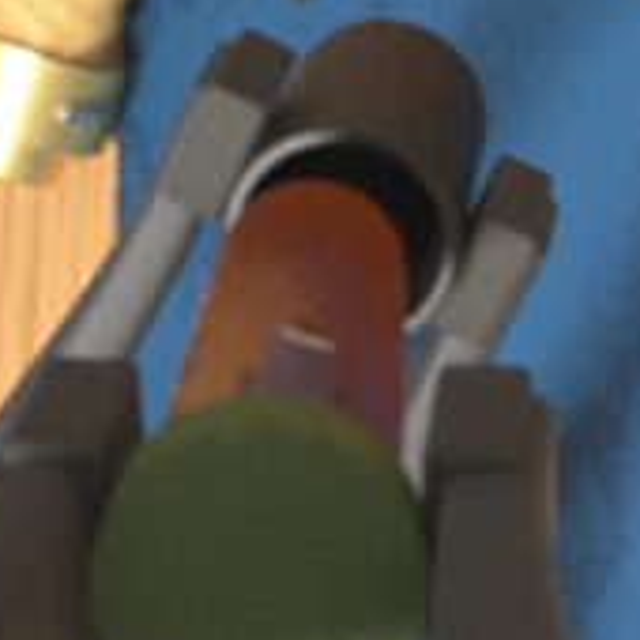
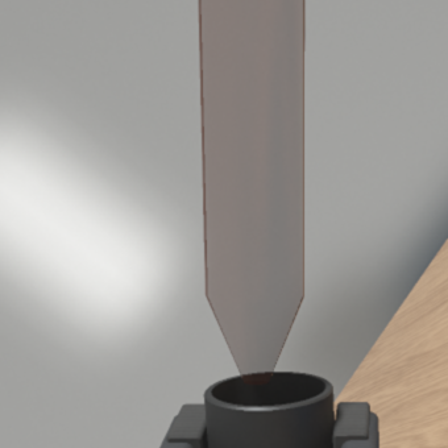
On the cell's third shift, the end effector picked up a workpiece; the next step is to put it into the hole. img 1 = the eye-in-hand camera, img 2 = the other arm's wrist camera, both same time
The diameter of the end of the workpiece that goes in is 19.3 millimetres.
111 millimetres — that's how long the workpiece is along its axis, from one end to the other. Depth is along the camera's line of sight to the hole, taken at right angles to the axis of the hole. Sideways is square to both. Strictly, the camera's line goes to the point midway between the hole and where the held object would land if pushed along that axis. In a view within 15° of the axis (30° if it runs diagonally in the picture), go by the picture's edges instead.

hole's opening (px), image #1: (340, 243)
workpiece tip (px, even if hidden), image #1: (318, 236)
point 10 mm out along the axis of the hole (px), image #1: (330, 271)
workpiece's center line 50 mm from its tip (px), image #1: (298, 355)
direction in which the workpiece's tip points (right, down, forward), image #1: [-0.08, -0.30, 0.95]
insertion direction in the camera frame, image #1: [0.01, -0.38, 0.93]
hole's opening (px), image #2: (269, 388)
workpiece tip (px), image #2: (256, 382)
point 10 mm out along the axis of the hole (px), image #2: (265, 340)
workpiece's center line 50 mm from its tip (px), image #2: (253, 120)
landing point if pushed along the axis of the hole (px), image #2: (256, 388)
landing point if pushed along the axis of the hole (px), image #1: (319, 233)

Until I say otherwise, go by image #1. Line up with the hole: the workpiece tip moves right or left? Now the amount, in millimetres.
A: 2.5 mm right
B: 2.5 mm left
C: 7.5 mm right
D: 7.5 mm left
A

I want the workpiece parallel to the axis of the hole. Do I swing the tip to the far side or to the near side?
near side

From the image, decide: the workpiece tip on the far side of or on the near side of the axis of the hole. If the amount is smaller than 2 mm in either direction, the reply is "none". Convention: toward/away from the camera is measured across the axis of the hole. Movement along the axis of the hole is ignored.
none

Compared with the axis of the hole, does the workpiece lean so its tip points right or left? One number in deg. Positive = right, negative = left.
-3

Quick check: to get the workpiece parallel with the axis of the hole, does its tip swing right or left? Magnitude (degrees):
right, 3°
